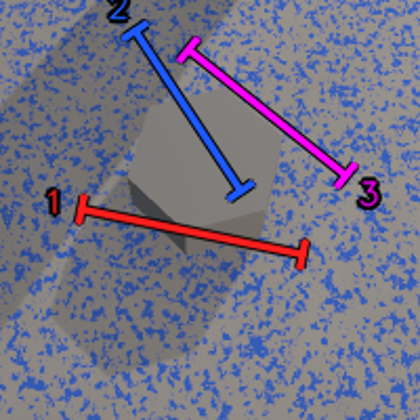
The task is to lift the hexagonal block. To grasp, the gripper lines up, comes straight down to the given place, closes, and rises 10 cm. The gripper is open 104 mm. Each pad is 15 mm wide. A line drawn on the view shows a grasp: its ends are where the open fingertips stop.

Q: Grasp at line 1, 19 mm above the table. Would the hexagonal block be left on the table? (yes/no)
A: yes
